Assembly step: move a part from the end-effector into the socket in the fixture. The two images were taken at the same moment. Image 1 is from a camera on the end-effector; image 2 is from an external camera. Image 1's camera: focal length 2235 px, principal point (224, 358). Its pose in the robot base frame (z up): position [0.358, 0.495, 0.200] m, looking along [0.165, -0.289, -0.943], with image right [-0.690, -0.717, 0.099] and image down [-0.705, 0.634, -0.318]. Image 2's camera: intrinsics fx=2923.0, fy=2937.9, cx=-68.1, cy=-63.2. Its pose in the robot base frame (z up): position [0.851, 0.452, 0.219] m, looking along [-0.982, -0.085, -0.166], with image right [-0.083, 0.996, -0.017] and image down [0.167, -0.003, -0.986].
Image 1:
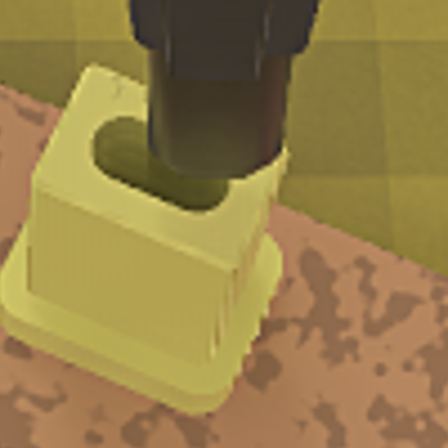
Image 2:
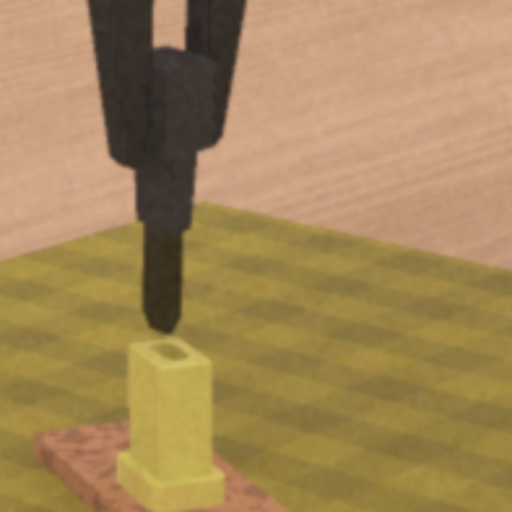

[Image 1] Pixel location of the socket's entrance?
(161, 164)
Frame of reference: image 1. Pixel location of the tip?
(213, 163)
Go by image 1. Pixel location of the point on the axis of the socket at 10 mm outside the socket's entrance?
(173, 94)
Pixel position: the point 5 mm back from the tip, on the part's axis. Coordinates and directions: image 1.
(215, 126)
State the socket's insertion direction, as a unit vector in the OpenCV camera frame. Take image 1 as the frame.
[-0.10, 0.32, 0.94]
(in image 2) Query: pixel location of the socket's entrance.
(170, 351)
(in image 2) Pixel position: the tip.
(161, 329)
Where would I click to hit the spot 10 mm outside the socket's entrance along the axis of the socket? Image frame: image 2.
(169, 292)
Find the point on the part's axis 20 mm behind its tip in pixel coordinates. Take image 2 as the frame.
(163, 213)
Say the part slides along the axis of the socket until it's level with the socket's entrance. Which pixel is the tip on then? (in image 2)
(161, 346)
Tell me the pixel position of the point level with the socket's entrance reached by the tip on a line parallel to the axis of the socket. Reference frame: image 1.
(209, 181)
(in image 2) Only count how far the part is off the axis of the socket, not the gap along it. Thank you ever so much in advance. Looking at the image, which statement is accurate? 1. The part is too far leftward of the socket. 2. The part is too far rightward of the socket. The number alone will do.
1
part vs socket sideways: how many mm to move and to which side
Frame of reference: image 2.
1 mm, right
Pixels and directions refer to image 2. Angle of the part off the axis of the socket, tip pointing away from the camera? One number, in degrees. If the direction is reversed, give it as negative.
+4.3
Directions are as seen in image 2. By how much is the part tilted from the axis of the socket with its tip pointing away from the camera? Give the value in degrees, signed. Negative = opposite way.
+4.3
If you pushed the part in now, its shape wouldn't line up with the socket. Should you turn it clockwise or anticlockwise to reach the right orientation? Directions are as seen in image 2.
Turn it clockwise.
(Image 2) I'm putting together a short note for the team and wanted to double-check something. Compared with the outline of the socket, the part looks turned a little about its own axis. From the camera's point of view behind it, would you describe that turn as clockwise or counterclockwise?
Counterclockwise
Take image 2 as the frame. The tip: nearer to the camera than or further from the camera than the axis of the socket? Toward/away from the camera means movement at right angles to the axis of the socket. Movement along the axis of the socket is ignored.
Further
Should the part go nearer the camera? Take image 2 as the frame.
Yes
